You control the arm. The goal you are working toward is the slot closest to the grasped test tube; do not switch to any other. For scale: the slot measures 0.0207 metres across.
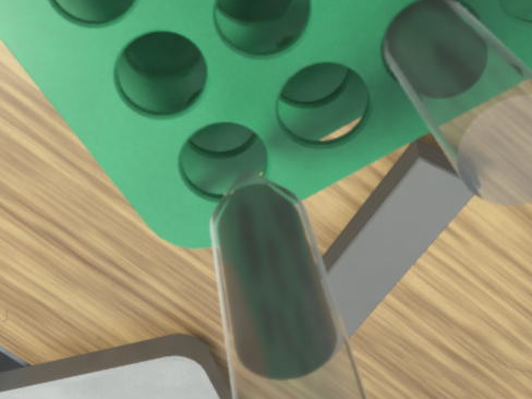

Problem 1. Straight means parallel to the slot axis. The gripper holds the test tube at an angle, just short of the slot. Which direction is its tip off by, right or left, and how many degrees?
Left, 2.2 degrees

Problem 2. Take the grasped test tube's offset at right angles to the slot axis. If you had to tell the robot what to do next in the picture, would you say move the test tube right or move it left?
I'd say move it left.

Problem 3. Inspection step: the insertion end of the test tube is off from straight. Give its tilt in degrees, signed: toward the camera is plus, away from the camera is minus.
2.3°

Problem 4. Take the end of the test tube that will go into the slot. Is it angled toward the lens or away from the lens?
Toward the lens

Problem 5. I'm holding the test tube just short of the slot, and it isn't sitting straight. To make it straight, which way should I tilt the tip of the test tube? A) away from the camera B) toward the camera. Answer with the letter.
A
